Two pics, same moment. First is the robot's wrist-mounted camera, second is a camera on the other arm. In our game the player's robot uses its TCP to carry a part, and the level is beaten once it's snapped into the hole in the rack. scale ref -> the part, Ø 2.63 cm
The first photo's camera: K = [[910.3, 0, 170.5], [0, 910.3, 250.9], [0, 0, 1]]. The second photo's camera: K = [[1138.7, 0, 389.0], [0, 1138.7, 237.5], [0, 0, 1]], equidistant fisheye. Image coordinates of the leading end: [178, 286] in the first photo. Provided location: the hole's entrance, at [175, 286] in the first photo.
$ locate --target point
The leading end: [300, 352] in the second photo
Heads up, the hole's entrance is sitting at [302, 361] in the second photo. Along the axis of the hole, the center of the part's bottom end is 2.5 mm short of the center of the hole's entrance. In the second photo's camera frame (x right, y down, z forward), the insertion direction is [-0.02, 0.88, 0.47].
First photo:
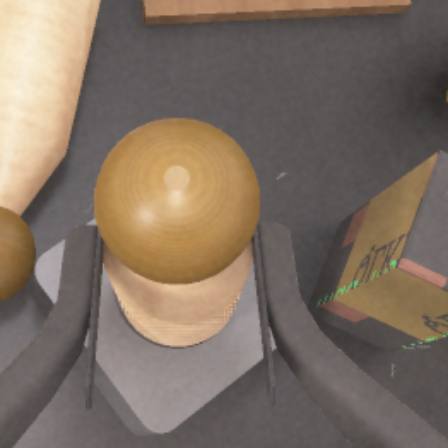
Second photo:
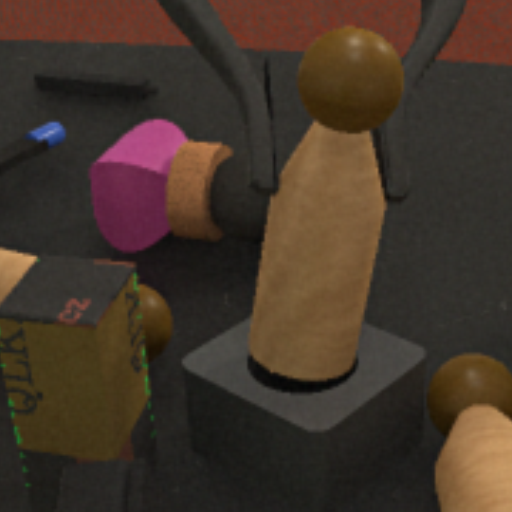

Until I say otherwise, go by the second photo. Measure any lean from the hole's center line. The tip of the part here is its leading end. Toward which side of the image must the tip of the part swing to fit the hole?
Right
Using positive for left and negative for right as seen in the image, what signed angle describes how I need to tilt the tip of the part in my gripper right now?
-10°
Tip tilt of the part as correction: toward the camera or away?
As correction, the tip should be tilted 3° away from the camera.
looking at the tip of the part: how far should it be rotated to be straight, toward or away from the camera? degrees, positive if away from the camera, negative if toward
+3°
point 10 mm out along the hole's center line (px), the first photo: [183, 277]
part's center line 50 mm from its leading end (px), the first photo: [177, 233]
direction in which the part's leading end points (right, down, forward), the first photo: [0.01, 0.21, 0.98]
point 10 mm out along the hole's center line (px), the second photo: [301, 327]
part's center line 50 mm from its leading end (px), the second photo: [335, 164]
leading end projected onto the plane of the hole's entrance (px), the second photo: [301, 360]
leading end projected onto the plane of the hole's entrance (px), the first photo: [176, 288]
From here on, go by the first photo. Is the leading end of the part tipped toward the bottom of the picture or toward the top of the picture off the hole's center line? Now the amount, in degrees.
up, 1°
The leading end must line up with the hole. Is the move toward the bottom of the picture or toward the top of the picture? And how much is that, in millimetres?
0 mm
